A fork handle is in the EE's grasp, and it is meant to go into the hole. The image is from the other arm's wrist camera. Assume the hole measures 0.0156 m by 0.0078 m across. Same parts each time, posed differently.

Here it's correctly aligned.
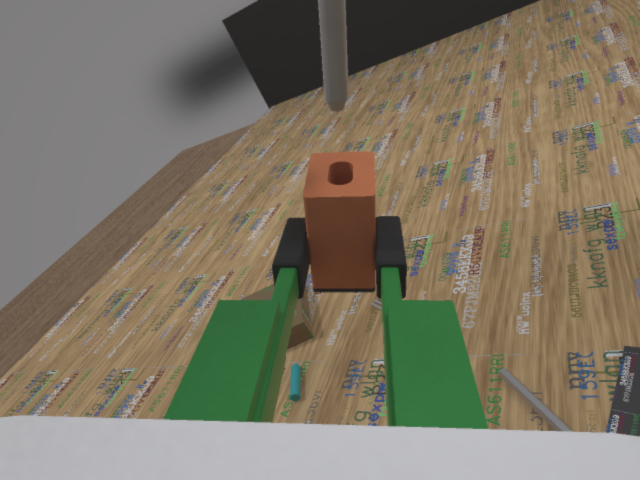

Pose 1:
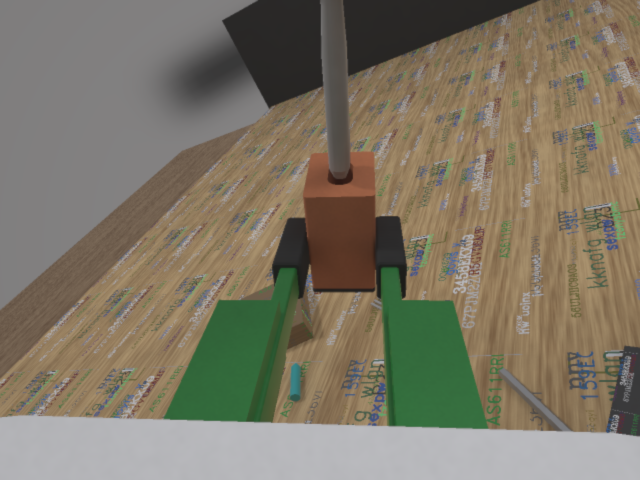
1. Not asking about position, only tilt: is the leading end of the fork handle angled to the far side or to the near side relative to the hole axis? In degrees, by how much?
0°

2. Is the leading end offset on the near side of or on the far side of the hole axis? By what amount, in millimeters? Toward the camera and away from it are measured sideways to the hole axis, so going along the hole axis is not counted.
0.2 mm to the near side

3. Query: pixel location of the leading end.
(340, 172)

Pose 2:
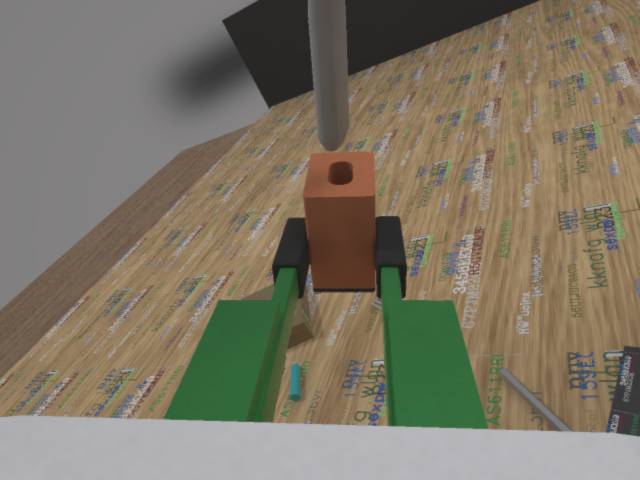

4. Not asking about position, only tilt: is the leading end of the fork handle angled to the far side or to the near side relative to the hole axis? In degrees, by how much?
0°

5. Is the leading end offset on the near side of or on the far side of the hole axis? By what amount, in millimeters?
2.6 mm to the near side

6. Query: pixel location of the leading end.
(334, 145)
